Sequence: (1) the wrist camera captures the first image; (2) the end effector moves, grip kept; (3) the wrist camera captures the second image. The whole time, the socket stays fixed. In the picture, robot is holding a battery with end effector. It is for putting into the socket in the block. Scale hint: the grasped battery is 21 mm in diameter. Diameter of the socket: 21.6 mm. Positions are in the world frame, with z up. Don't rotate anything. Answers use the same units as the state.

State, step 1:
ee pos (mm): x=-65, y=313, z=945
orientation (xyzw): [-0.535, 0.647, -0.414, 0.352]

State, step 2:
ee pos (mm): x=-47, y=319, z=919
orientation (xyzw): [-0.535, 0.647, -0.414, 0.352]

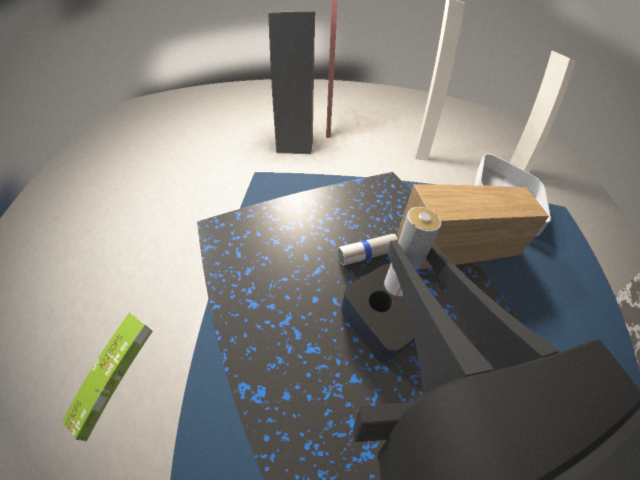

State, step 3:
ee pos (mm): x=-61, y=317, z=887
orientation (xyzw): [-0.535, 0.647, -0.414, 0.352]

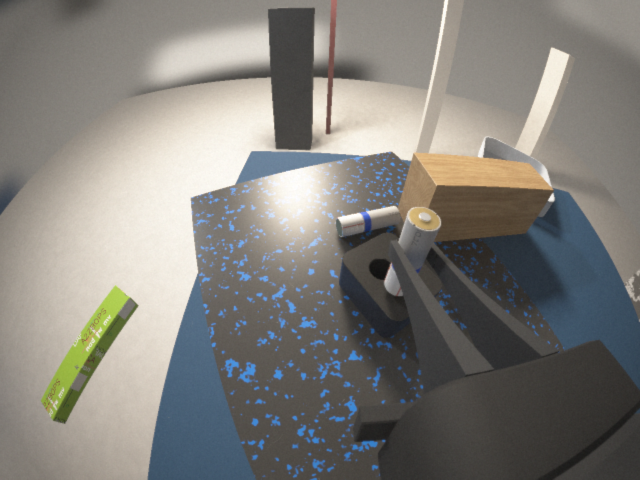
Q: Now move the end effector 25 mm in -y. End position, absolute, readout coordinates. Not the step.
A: x=-61, y=292, z=887
